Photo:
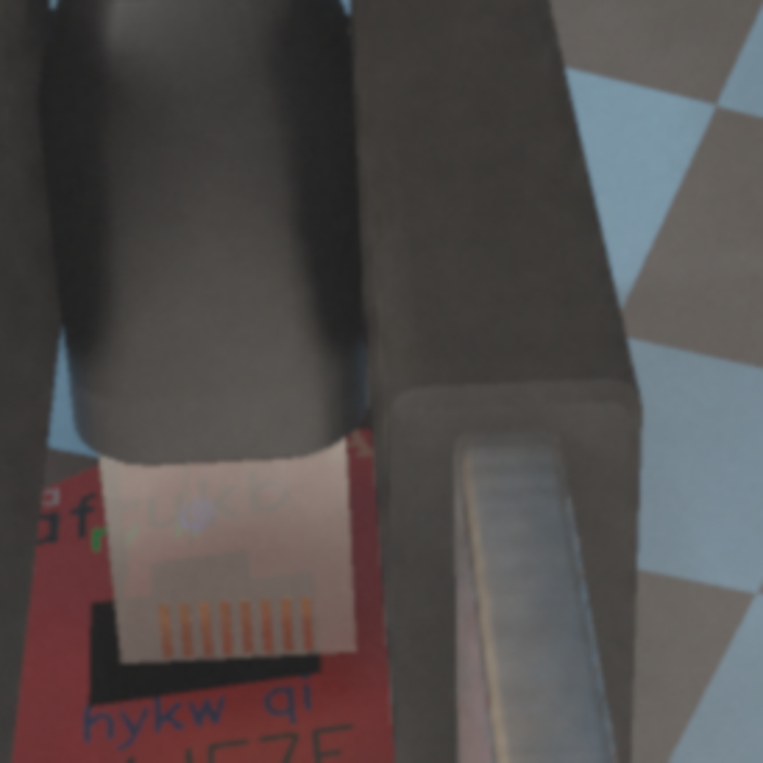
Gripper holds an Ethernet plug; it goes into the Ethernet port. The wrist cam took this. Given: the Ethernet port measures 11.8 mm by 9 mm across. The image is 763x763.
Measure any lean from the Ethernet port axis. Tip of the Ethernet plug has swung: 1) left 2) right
1
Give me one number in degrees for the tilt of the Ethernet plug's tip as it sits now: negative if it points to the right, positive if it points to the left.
+4°
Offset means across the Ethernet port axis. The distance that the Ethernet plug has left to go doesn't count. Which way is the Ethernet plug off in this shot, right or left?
It's off to the right.
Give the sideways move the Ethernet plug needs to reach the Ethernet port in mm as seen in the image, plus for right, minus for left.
-2 mm
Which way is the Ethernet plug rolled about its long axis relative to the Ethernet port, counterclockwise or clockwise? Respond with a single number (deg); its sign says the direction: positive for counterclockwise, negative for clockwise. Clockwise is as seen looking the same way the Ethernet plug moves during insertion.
-3
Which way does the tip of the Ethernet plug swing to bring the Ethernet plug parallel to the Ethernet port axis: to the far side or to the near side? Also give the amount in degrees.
1° to the near side
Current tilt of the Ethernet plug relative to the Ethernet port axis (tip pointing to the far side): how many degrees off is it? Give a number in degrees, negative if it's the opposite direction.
1
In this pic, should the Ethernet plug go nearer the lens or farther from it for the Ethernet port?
Farther
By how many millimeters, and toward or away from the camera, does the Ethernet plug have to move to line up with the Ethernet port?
1 mm away from the camera.
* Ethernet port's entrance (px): (203, 637)
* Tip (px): (239, 608)
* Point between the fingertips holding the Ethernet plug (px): (205, 65)
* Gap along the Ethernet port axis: 0.2 cm
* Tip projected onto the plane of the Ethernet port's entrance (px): (244, 638)
